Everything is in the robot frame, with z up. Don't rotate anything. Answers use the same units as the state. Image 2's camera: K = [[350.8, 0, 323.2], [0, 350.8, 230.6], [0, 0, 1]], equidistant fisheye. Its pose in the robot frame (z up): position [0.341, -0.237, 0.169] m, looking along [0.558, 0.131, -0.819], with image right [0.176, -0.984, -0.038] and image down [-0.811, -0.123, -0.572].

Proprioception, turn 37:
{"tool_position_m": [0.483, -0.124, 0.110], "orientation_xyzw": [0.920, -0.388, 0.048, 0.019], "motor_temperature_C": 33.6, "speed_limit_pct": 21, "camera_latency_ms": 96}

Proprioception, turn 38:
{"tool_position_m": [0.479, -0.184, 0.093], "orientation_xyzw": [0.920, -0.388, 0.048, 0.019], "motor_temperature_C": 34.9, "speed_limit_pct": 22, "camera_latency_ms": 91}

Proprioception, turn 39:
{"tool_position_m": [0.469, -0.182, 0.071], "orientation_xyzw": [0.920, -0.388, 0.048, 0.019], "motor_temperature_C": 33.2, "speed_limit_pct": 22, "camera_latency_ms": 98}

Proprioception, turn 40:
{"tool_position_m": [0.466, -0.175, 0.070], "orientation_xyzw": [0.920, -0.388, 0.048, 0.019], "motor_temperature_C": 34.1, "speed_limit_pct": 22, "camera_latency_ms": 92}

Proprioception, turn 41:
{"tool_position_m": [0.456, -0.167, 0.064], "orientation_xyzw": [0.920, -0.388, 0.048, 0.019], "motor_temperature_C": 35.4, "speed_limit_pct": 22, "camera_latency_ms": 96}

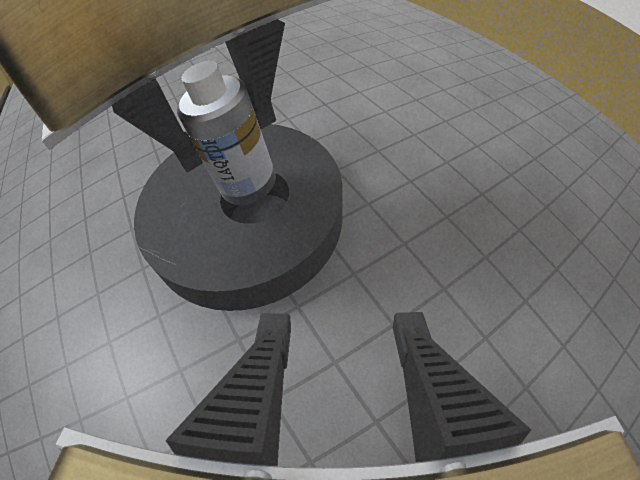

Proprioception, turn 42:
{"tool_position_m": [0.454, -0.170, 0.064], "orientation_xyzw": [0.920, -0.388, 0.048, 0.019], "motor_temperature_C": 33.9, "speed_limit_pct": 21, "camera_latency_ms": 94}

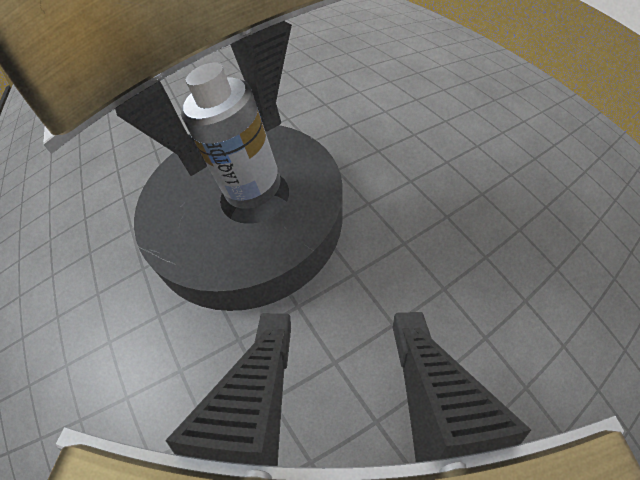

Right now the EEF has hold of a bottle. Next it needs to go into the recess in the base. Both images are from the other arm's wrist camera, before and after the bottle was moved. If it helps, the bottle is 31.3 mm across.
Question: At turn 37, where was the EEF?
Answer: [0.483, -0.124, 0.110]

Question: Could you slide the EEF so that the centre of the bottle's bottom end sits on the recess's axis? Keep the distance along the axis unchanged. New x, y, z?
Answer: [0.456, -0.168, 0.064]
